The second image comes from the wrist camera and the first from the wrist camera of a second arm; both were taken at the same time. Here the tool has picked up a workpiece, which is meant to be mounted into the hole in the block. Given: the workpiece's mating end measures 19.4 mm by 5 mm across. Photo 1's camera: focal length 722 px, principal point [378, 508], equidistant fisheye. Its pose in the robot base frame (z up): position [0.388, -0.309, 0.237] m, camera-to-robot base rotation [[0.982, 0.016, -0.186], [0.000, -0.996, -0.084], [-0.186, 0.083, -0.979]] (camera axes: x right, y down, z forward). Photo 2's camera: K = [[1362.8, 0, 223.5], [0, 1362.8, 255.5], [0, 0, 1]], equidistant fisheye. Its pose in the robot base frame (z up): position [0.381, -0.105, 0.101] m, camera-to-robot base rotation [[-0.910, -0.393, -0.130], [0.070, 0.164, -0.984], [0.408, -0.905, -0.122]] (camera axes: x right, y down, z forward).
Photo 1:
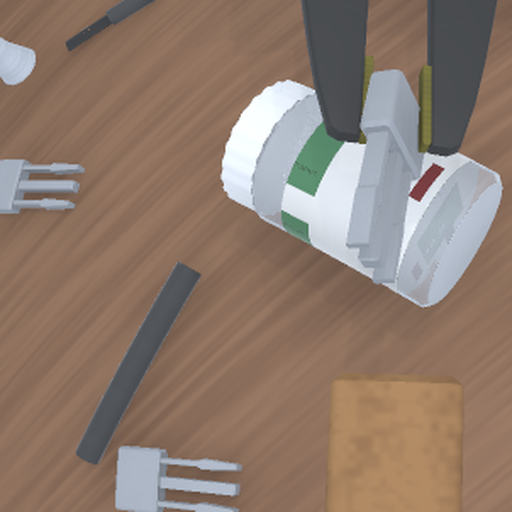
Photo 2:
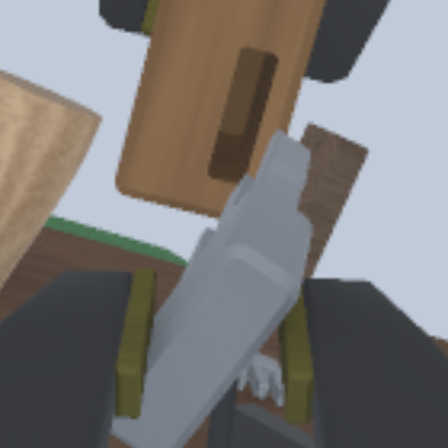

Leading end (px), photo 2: [254, 195]
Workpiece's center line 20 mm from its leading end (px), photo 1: [384, 188]
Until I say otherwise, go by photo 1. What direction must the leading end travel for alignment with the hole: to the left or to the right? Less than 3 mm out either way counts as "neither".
neither
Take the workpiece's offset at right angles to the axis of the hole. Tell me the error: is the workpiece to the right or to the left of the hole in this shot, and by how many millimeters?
To the left, 2 millimeters
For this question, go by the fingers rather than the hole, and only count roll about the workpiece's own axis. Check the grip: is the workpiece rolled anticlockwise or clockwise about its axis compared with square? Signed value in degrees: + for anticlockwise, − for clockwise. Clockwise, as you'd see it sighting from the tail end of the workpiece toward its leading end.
-32
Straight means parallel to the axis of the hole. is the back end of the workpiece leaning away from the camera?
yes
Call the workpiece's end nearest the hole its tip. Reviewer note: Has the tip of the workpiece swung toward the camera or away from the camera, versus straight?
The tip has swung 3° toward the camera.
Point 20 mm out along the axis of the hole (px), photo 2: [243, 152]
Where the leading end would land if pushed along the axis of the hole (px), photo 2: [251, 134]
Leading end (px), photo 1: [371, 264]
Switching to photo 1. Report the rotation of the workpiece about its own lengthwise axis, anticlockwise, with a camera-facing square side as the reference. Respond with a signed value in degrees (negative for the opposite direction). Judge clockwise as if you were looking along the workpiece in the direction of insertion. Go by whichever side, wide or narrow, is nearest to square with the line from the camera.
-25
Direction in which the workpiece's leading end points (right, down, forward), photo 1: [-0.15, 0.98, -0.16]
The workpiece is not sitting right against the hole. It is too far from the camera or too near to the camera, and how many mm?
Too far from the camera, by 2 mm.
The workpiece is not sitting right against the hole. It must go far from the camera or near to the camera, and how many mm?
Near to the camera, by 2 mm.
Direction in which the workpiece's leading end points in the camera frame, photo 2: [0.13, -0.36, 0.93]
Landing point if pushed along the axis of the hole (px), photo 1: [365, 405]
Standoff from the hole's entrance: 31 mm
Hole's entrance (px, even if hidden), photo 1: [375, 402]
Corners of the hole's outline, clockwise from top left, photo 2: [241, 45], [280, 55], [243, 186], [205, 176]
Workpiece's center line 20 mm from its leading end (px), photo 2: [234, 253]
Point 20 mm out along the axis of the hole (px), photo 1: [378, 308]
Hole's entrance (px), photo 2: [242, 116]
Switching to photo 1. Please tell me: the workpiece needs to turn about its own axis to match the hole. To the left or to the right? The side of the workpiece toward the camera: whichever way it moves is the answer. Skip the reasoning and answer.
Right
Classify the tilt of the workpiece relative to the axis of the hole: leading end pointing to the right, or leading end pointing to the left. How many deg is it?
7° left
